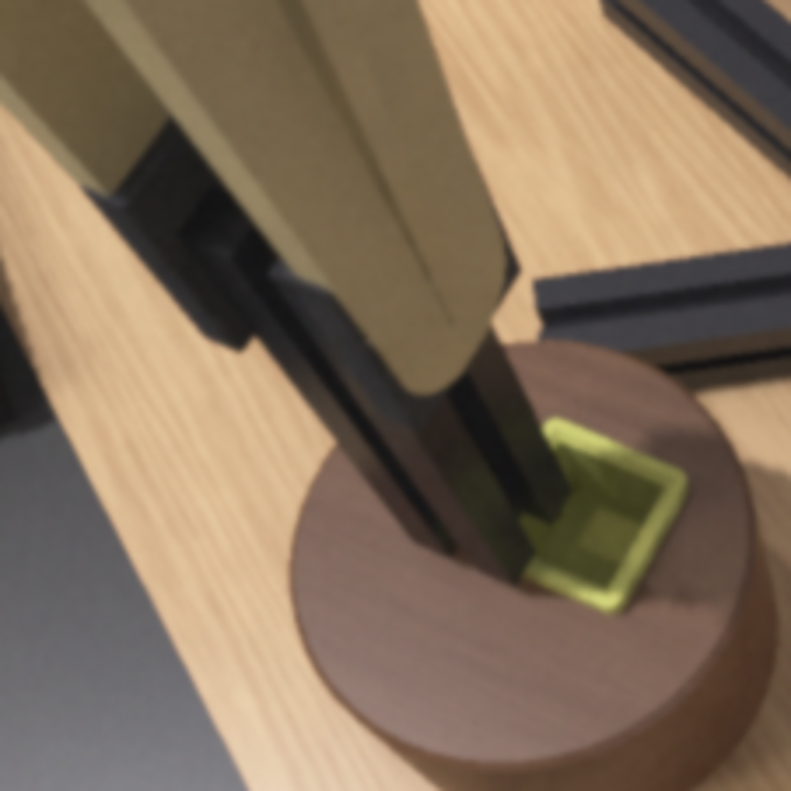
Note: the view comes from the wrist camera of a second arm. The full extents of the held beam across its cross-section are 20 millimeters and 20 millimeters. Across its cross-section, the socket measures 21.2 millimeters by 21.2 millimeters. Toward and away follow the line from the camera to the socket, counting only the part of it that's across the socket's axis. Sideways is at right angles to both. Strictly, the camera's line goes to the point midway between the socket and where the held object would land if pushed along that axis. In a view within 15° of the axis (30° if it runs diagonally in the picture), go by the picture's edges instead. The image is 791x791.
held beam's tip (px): (493, 516)
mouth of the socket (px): (581, 510)
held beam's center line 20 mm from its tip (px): (462, 466)
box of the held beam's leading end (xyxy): [413, 446, 573, 588]
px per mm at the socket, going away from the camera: 5.3
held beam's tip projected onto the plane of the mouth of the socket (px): (493, 516)

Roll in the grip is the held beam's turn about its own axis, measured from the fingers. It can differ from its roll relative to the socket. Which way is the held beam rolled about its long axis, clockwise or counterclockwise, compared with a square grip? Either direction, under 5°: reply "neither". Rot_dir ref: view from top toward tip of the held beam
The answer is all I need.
neither

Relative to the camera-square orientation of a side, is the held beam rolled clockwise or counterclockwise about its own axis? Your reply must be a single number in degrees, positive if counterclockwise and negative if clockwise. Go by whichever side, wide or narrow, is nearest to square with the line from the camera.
32

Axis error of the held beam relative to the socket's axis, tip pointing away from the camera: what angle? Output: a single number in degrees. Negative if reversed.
0

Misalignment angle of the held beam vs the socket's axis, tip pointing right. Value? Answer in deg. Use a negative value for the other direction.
0
